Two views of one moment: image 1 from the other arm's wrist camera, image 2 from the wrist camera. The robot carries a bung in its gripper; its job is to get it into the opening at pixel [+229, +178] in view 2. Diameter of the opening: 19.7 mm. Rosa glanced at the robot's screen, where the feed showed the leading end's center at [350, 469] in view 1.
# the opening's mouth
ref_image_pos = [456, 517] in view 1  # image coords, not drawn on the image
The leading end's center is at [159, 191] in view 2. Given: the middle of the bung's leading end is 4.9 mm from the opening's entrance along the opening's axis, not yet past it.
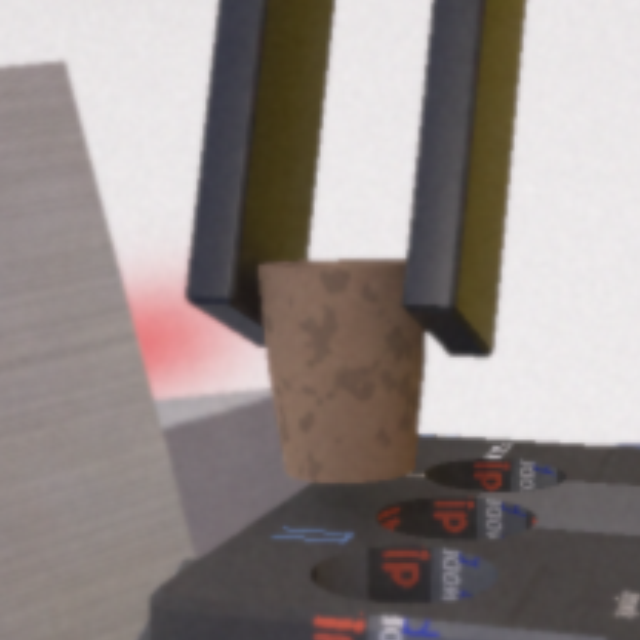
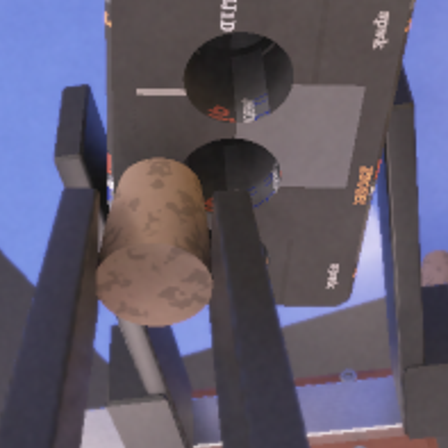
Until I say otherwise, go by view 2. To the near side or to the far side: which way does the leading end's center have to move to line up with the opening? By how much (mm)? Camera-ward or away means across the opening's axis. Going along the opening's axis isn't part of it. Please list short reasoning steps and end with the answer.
View 2: leading end at [159, 191], opening at [229, 178]
View 1: leading end at [350, 469], opening at [456, 517]
Let g be the gap along the axis, d the offset away from view 2's camera, and s the offset to the right in view 2
s ≈ -13.5 mm
In view 2 it looks 1.5 mm out along the axis: 0.65 g + 0.76 d + 0.04 s = 1.5
In view 1 it looks 5.7 mm out along the axis: 0.96 g - 0.26 d - 0.04 s = 5.7
Solving: g = 5.0 mm, d = -1.6 mm
Answer: far side, 1.6 mm
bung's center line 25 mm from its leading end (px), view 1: [343, 263]
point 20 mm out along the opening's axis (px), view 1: [458, 352]
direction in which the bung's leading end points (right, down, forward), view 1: [0.02, 0.97, 0.24]
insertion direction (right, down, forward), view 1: [-0.01, 0.97, 0.26]
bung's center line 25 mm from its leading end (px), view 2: [153, 286]
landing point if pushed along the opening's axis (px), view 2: [159, 174]
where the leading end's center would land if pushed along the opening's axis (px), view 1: [350, 507]
